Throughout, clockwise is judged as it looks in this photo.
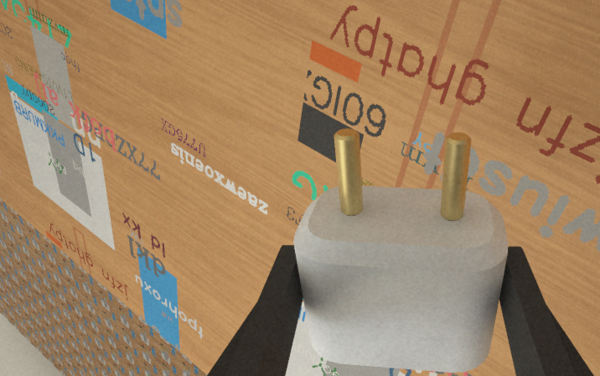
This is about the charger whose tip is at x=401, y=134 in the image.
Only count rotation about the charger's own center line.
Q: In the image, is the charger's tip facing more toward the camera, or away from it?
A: toward
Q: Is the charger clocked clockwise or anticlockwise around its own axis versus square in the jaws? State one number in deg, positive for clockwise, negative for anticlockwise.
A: 5
